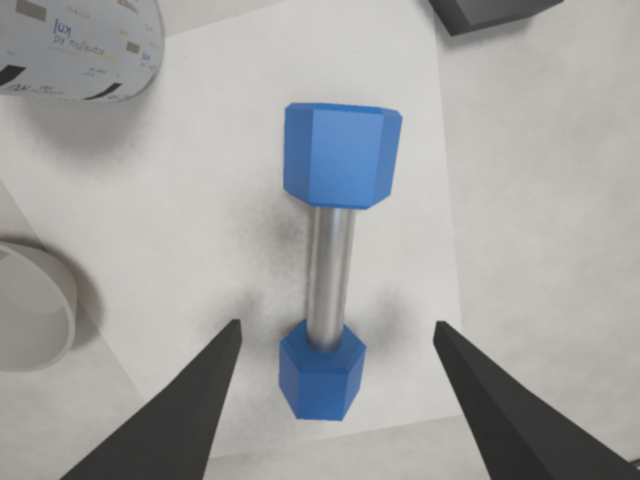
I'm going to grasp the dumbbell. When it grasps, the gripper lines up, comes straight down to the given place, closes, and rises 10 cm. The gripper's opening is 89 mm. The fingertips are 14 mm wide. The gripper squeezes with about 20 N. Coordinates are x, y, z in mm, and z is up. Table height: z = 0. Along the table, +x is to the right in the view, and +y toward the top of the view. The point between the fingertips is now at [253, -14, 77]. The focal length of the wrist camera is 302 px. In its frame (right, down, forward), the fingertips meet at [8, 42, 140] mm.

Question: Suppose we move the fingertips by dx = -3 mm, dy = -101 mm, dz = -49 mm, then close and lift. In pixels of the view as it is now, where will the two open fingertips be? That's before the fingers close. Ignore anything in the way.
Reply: [266, 397] and [386, 398]

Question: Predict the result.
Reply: A finger catches its edge, and pushes it aside.
